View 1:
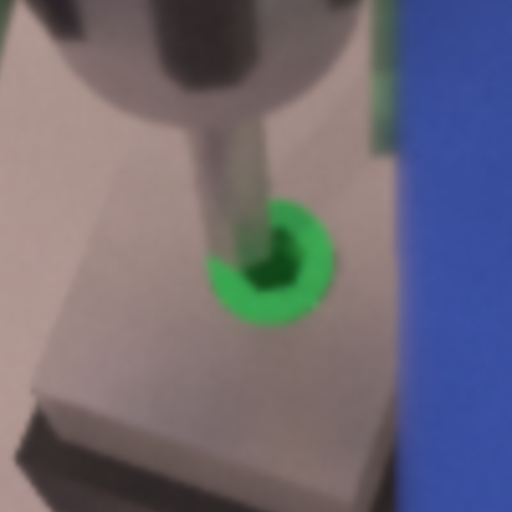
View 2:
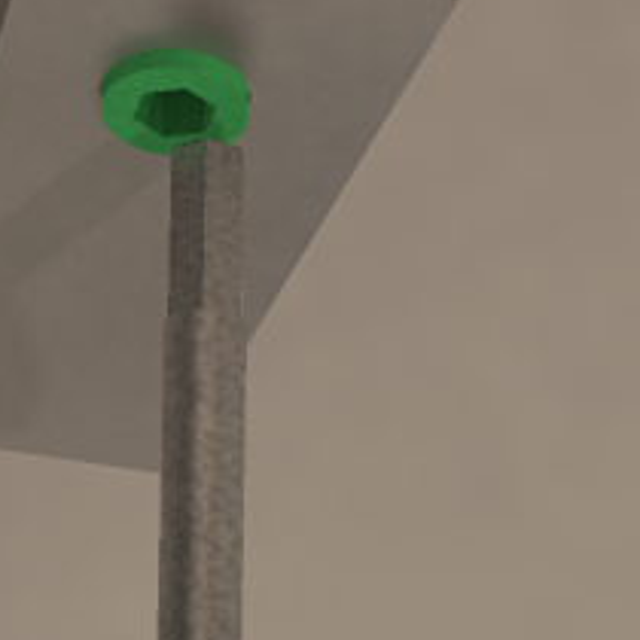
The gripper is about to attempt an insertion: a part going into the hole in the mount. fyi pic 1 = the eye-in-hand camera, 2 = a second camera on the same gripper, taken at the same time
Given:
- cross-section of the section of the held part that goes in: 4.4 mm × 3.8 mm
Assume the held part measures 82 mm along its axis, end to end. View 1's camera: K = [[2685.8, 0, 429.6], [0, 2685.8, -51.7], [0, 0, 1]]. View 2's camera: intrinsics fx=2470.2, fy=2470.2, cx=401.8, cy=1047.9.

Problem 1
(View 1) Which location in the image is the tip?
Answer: [240, 240]

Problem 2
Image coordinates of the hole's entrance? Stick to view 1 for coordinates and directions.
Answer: [270, 259]

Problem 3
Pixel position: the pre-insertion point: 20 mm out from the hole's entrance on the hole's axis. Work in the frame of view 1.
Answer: [252, 166]

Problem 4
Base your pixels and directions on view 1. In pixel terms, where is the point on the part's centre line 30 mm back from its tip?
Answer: [215, 62]

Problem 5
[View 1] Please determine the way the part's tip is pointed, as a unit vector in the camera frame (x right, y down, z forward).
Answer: [-0.02, 0.41, 0.91]

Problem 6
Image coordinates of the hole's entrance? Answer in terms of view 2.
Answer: [174, 113]

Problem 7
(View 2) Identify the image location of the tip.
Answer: [208, 155]

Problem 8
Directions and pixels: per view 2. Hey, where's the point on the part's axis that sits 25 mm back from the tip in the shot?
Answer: [200, 593]

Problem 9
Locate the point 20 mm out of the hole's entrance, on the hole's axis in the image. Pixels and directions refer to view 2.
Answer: [172, 452]

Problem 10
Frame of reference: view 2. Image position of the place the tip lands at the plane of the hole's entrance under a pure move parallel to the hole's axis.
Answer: [208, 120]

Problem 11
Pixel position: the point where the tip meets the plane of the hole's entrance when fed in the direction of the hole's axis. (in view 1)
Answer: [242, 249]

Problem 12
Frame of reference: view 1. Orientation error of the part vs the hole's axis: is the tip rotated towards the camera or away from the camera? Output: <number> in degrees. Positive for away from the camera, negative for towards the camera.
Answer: -2

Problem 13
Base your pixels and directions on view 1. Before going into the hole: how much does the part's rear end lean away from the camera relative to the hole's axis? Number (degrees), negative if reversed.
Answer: 2

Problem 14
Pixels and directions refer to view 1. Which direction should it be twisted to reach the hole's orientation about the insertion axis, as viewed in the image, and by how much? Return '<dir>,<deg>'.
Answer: clockwise,19

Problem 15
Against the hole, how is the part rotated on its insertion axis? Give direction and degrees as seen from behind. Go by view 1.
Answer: Anticlockwise 19°

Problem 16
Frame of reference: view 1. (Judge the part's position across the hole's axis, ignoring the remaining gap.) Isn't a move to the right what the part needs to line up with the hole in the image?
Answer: Yes

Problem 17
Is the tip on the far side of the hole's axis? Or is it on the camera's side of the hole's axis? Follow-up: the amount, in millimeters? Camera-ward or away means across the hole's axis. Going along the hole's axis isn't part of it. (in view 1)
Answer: far side, 1.0 mm

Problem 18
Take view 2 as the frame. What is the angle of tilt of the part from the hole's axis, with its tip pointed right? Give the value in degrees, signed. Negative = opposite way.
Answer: 1

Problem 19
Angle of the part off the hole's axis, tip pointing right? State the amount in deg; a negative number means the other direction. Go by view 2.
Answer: 1
